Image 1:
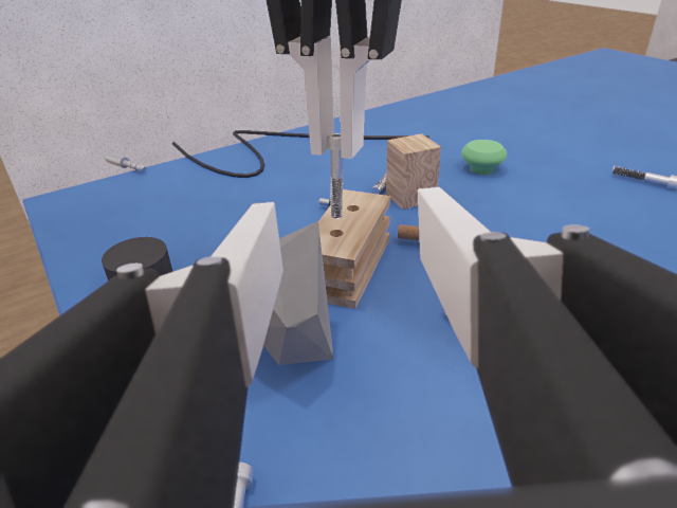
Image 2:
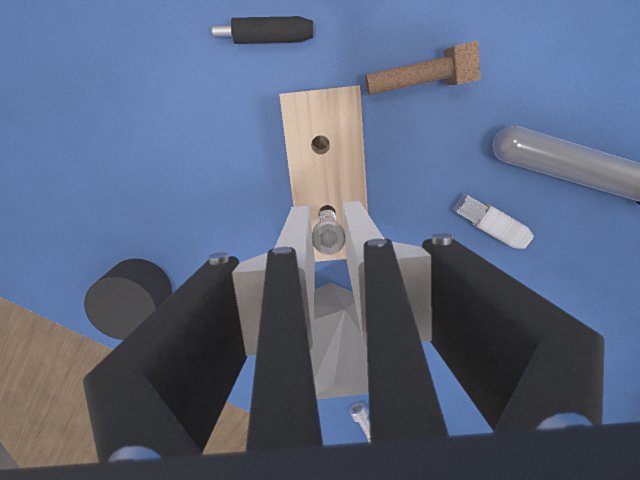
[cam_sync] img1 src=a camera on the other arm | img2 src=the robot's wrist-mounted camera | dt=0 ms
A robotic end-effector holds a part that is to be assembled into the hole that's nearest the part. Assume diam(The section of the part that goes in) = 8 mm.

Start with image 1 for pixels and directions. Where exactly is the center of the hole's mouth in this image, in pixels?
[336, 233]
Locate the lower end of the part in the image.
[336, 216]
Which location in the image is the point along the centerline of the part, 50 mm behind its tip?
[337, 139]
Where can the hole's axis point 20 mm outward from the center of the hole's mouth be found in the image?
[335, 206]
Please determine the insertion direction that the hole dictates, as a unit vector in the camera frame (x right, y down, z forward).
[0.03, 0.83, 0.56]
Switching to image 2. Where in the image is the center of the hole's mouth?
[327, 213]
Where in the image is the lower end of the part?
[327, 217]
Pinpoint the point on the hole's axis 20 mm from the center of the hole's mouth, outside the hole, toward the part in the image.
[328, 225]
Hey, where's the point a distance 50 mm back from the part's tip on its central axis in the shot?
[328, 237]
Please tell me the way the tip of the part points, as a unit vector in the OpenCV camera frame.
[0.01, -0.22, 0.98]
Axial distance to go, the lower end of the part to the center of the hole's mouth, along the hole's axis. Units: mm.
12 mm
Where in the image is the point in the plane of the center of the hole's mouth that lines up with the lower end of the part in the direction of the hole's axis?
[326, 211]
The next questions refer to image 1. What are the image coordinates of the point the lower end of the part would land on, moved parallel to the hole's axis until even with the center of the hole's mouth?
[337, 232]
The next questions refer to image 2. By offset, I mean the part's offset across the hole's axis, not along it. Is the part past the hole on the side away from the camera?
No
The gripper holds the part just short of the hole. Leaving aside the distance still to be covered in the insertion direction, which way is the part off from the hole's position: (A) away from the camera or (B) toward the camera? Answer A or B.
B
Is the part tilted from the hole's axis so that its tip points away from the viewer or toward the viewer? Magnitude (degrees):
away, 8 deg
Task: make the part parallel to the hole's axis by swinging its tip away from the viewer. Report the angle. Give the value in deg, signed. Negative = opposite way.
-8
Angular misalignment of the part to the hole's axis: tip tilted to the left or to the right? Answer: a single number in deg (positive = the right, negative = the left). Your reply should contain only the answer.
0
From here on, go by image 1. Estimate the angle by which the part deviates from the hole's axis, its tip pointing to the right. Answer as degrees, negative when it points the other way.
-3
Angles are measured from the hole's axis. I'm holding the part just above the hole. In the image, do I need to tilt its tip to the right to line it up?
Yes
